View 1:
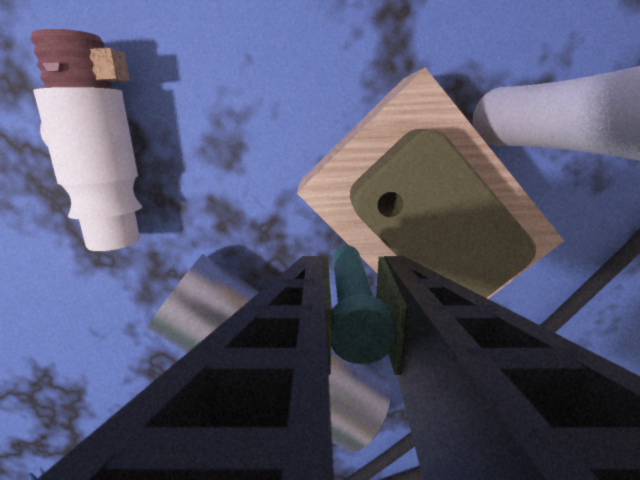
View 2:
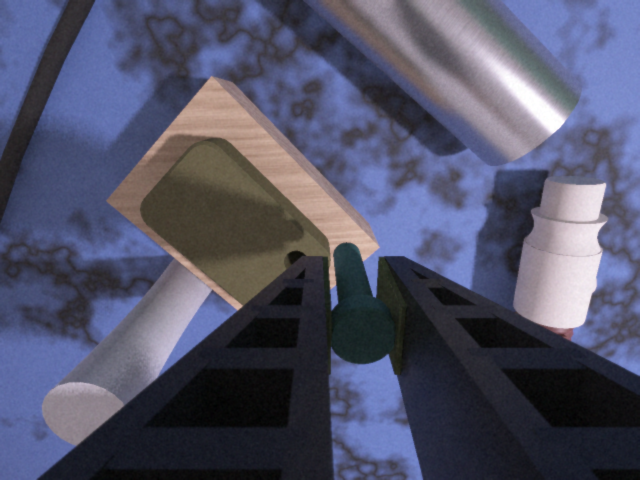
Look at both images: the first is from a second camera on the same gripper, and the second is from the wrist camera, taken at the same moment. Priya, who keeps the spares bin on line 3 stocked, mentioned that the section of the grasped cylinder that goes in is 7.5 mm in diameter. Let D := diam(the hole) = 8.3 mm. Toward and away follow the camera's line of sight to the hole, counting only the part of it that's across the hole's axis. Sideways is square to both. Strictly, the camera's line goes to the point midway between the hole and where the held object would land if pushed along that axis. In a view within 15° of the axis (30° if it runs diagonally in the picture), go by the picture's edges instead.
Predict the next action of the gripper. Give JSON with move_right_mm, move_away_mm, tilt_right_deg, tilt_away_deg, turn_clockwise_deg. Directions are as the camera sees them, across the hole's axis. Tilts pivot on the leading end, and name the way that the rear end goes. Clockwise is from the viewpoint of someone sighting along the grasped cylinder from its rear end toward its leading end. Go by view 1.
{"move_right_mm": 18.3, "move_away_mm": -2.6, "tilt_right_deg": 0, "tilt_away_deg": 0, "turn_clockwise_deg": 0}
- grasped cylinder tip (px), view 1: (346,257)
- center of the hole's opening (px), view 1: (390,204)
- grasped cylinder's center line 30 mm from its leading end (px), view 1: (358,313)
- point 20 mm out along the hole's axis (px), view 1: (404,221)
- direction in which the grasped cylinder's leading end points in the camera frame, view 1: [0.00, -0.31, 0.95]
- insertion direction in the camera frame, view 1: [0.00, -0.31, 0.95]
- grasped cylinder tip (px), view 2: (346,254)
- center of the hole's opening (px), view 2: (296,262)
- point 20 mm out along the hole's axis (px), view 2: (292,290)
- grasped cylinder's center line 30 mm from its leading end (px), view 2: (358,313)
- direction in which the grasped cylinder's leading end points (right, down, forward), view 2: [0.00, -0.34, 0.94]
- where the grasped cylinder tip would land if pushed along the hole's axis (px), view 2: (342,232)
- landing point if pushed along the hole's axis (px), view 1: (341,236)
